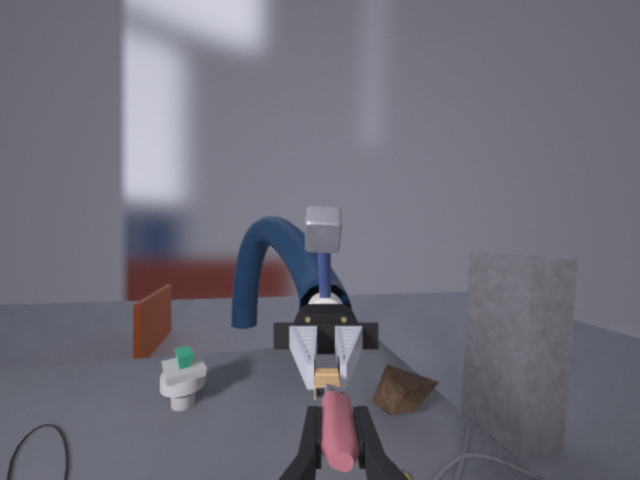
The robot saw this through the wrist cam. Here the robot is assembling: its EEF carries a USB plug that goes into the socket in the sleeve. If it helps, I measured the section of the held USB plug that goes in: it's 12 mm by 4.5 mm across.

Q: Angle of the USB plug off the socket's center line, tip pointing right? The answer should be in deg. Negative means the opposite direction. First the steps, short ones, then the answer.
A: Tip at (335, 390)
50 mm back along its center line: (340, 454)
If it were straight, that would be at (341, 462)
The difference has a component of 0.3 px left
At about 2.64 px/mm, that's 0.3 / 2.64 = 0.1 mm
Its back end leans asin(0.1 / 50) = 0° that way
Answer: 0
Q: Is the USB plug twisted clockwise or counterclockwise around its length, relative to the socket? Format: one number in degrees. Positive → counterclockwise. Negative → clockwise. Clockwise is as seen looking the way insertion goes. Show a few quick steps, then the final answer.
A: Across its tip, its midline runs from (325, 387) to (345, 393)
Matched to the socket, that would run from (325, 390) to (346, 390)
So it's rolled about 17° clockwise
Answer: -17
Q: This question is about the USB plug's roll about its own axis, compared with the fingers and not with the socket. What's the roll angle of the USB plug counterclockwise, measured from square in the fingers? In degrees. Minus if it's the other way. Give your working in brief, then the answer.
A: Across its tip, its midline runs from (325, 387) to (345, 393)
Square in the fingers, that would run from (325, 390) to (346, 390)
So it's rolled about 17° clockwise
Answer: -17
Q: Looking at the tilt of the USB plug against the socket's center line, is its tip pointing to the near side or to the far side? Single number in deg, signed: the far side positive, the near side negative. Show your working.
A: If it were straight, the USB plug would be seen about 29° from end-on
It's seen about 25° from end-on
Its back end leans 29 - 25 = 4° to the near side, so its tip points to the far side
Answer: 4
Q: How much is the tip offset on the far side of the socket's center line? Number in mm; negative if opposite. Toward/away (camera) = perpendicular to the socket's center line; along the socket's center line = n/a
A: -2.2
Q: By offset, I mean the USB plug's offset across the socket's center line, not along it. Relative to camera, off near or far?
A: Near
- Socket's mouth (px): (327, 393)
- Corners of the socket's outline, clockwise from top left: (316, 388), (338, 388), (338, 397), (316, 397)
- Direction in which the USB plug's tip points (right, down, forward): [0.01, 0.06, 1.00]
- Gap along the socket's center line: 1.4 mm
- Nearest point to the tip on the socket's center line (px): (327, 394)
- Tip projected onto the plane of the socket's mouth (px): (335, 388)
